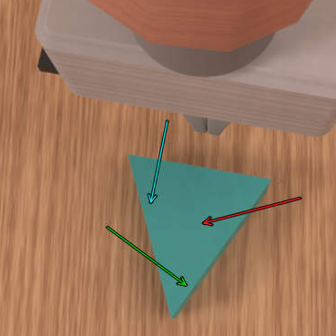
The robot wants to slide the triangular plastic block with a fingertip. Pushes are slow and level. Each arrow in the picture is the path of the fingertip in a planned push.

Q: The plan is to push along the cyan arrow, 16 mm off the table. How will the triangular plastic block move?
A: It slides, and turns counterclockwise by about 20° (seen from above).
